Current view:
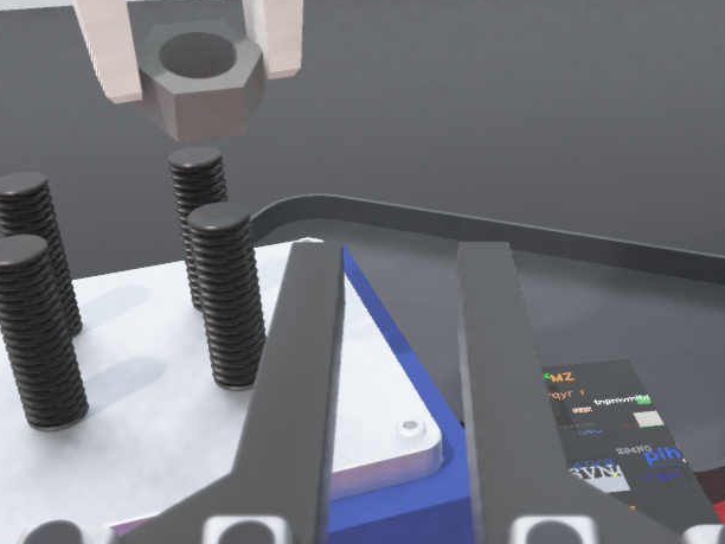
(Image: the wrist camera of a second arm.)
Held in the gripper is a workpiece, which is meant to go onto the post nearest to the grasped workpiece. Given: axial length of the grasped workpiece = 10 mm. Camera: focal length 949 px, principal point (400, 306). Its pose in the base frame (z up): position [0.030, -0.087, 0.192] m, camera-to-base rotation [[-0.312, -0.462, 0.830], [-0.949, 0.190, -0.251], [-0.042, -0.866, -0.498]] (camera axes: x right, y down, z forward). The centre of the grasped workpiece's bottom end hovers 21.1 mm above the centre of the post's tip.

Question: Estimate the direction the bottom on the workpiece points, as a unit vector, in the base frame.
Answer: [0.37, 0.03, -0.93]

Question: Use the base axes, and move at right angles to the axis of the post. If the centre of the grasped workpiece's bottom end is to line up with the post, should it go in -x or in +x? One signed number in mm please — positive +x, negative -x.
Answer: 0.3

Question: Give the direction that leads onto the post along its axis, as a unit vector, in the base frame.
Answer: [0.00, 0.00, -1.00]

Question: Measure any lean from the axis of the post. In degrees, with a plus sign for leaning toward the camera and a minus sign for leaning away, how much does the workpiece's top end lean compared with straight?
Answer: +22°

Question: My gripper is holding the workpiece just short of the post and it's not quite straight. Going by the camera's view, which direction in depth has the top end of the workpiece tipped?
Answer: Toward the camera

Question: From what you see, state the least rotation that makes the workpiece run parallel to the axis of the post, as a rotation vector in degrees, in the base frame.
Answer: [-2, 22, 0]

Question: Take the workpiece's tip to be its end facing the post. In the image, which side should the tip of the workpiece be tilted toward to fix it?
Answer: Right

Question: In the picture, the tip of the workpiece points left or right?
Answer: left

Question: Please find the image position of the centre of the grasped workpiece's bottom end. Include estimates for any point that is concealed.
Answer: (201, 103)

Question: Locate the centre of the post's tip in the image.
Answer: (218, 213)

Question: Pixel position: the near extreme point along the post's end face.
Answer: (220, 226)

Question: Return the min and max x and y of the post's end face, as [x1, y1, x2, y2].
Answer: [186, 201, 249, 227]

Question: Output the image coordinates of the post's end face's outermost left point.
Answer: (186, 217)

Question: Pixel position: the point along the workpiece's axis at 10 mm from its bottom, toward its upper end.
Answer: (198, 55)

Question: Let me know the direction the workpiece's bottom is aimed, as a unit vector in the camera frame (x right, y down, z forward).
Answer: [-0.11, 0.64, 0.76]

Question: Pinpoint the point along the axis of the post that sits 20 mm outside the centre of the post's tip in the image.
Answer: (202, 109)

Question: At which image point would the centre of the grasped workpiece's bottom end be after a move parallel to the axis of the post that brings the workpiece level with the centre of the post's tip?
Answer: (218, 214)
